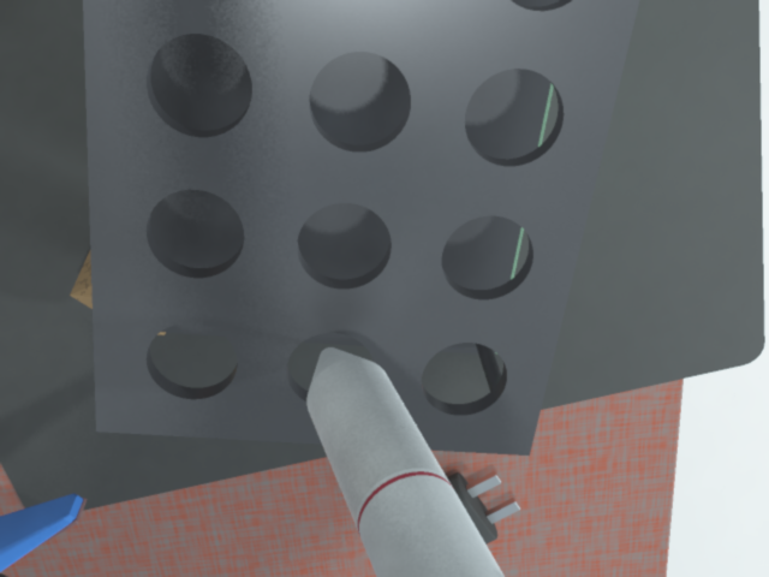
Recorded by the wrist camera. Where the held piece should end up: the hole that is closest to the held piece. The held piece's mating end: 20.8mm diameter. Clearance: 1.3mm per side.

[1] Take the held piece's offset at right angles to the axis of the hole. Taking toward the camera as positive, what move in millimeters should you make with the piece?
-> -5.9 mm

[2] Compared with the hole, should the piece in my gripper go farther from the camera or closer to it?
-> It should go farther from the camera.

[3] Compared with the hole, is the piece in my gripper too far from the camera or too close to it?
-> It's too close to the camera.

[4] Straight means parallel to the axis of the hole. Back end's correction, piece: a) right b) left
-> b
